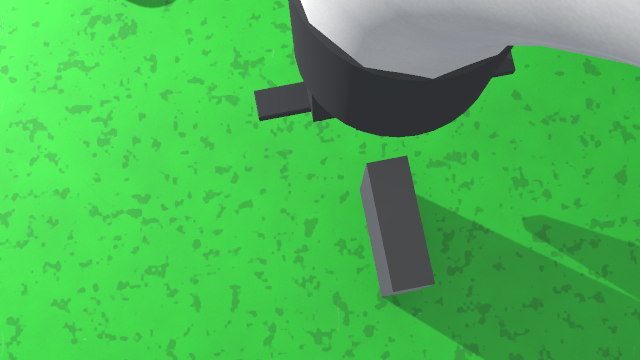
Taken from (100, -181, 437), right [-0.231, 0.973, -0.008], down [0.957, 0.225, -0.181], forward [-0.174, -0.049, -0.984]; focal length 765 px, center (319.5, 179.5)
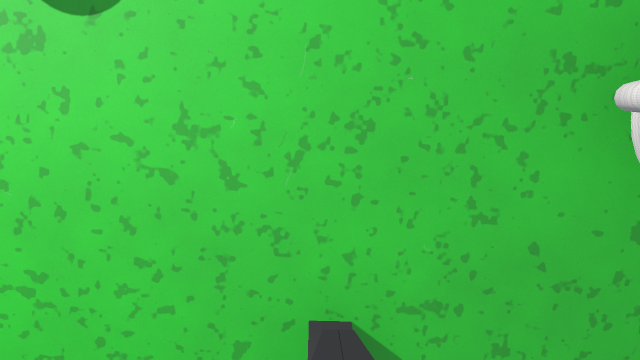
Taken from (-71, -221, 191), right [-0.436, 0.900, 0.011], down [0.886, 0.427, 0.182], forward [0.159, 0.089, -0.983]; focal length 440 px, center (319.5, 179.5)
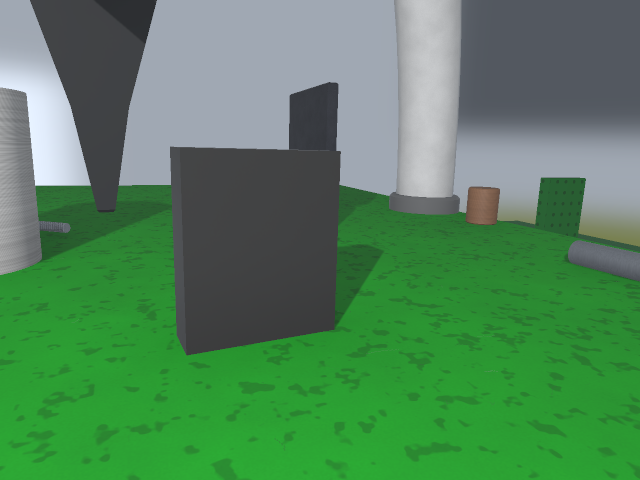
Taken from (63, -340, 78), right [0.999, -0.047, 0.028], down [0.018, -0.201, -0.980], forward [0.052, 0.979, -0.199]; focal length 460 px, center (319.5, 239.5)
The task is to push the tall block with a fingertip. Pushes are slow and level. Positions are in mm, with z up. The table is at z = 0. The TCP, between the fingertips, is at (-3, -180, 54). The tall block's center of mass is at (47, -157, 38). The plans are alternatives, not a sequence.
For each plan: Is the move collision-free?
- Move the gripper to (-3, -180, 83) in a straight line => Yes
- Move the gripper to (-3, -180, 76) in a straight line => Yes
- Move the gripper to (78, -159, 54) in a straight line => No
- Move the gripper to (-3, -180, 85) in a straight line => Yes
